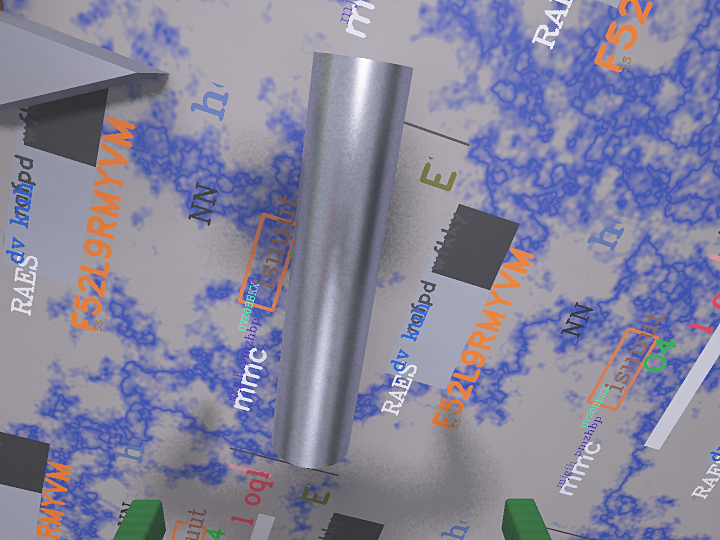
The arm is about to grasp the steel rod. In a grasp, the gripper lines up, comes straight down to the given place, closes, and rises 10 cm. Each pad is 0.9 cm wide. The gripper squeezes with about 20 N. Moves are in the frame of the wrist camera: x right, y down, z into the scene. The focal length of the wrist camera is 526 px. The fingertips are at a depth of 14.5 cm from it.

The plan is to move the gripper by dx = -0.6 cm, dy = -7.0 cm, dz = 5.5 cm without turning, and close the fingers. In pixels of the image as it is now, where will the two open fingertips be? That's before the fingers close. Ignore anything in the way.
(203, 261) and (447, 263)

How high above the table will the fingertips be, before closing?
1.1 cm

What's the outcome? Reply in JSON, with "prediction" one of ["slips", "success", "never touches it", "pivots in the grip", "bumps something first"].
{"prediction": "success"}

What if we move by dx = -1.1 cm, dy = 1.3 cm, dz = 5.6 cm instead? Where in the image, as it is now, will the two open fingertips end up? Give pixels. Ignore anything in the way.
(190, 480) and (433, 480)

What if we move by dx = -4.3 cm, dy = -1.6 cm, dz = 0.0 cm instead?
(8, 456) and (349, 456)

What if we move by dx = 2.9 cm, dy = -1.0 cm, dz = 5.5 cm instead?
(294, 422) and (539, 422)

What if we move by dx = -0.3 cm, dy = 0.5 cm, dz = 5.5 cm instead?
(210, 461) and (455, 460)

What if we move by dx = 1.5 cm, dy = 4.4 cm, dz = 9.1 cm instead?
(274, 518) and (482, 517)

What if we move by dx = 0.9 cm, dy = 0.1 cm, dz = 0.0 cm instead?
(198, 518) and (535, 516)

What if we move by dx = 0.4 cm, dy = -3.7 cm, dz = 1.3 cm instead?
(195, 370) and (505, 371)

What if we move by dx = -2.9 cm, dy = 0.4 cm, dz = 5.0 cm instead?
(136, 463) and (387, 463)
